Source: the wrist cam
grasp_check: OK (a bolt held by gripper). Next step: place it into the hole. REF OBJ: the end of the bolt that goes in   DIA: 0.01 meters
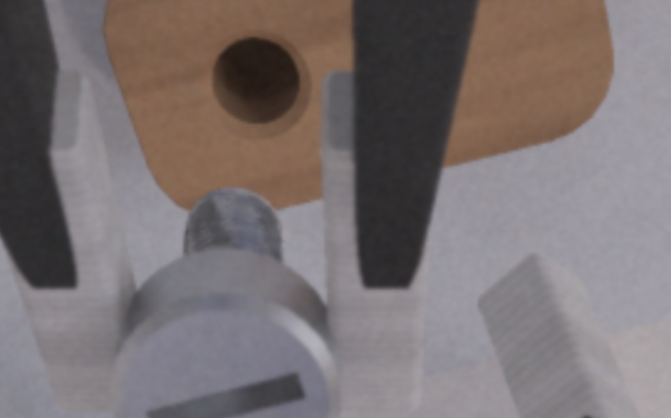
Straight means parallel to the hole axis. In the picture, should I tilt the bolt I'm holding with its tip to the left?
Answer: No
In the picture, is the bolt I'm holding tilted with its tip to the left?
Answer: Yes
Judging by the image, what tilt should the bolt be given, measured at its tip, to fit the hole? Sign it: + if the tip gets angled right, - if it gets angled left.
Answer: 2°
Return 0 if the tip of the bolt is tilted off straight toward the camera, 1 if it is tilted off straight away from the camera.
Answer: 1
